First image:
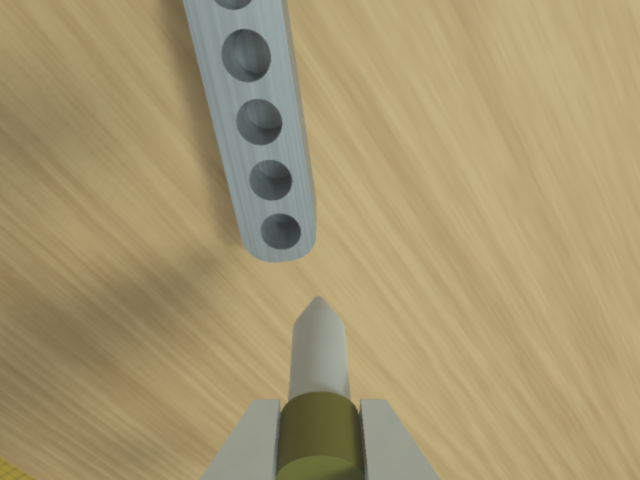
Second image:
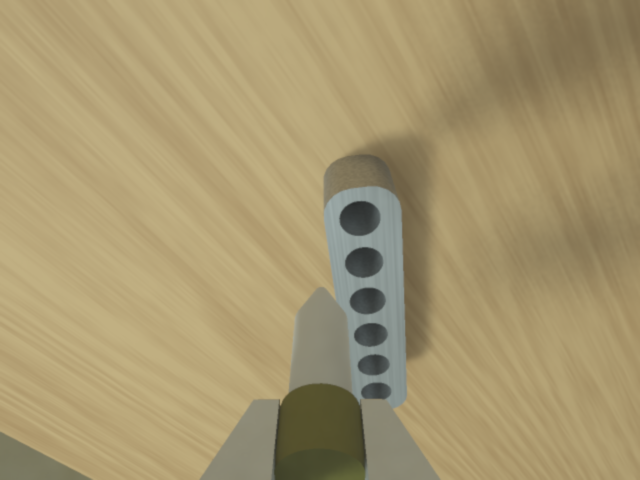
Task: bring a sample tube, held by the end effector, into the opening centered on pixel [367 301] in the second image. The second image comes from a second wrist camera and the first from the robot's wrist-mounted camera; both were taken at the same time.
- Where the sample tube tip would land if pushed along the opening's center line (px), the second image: (321, 216)
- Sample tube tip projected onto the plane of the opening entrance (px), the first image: (318, 234)
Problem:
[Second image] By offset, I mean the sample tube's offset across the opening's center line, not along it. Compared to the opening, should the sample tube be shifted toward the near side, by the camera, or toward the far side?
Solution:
Toward the far side, 42 mm.
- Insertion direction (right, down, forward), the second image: [0.00, -0.56, 0.83]
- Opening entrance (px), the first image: (259, 122)
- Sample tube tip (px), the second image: (321, 291)
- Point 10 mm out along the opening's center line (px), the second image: (370, 318)
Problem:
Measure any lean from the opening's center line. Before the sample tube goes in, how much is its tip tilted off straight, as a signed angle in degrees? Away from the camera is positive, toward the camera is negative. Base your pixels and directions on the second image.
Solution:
+3°
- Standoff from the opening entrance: 40 mm
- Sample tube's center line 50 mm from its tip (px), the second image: (319, 467)
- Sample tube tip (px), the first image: (318, 300)
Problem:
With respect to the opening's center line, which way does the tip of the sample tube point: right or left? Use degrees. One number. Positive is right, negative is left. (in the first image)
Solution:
-1
